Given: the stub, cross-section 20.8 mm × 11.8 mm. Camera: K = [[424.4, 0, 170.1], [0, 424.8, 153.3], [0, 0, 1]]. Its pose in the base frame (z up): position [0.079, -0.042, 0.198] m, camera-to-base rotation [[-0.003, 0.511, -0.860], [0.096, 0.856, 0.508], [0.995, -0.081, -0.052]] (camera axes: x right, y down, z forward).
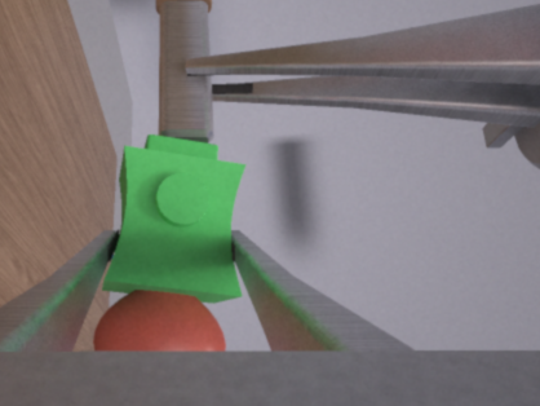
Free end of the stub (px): (186, 141)
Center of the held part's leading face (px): (179, 148)
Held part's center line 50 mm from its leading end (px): (166, 288)
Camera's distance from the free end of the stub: 15.9 cm
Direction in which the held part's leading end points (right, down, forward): [0.10, -0.91, 0.40]
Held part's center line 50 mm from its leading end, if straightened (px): (181, 288)
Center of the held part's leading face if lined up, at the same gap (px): (186, 148)
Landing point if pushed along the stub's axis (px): (179, 141)
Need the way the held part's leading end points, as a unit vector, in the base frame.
[-0.81, -0.57, 0.15]
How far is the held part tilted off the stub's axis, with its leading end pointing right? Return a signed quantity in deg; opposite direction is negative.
6
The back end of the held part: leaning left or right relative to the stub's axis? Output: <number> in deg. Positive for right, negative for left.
-6
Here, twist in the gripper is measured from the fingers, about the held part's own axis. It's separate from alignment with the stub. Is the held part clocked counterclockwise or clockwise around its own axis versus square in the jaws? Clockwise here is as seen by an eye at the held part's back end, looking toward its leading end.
Clockwise
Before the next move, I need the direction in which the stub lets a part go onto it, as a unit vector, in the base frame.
[-0.81, -0.58, 0.05]
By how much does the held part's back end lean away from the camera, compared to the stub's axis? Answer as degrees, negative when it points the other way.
0
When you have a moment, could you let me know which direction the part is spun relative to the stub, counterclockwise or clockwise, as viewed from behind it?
Clockwise
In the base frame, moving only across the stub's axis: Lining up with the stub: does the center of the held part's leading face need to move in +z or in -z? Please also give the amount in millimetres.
+z, 2.5 mm
